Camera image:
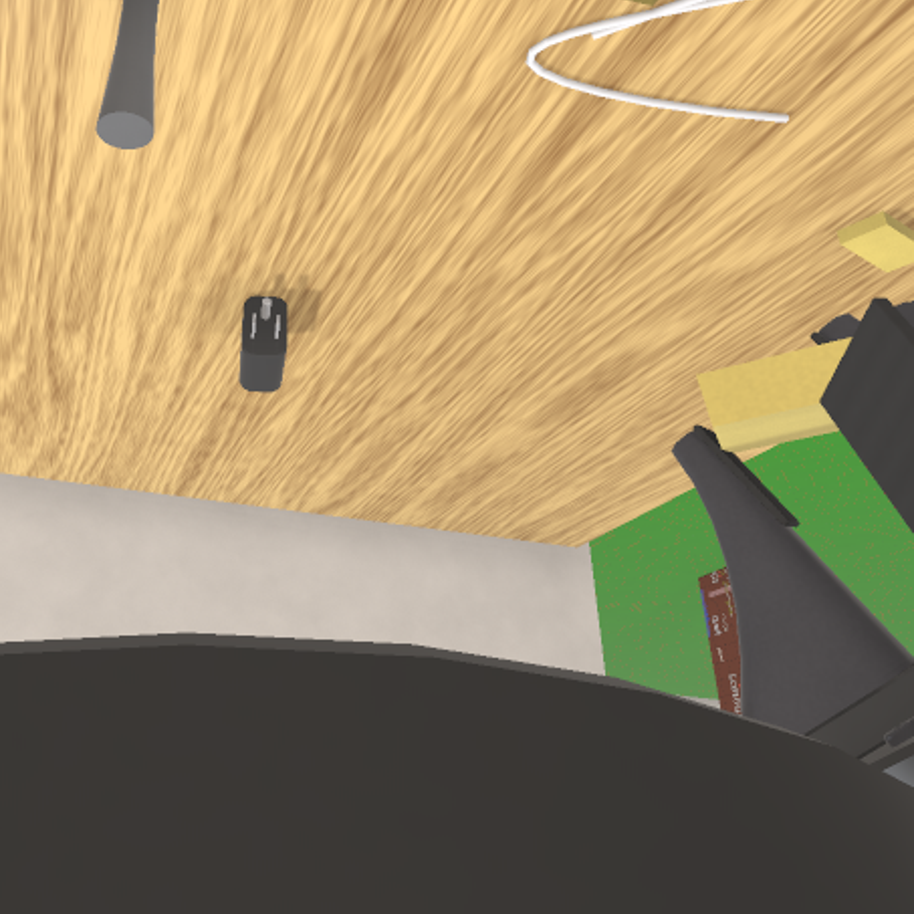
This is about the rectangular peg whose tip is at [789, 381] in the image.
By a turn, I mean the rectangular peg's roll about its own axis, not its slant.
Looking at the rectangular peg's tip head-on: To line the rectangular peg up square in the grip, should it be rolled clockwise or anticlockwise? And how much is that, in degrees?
anticlockwise, 25.5°
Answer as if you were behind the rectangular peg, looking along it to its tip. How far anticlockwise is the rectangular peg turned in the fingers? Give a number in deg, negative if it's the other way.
+25.5
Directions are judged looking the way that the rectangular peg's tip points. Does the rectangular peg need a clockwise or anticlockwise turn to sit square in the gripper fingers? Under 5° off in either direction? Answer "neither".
clockwise
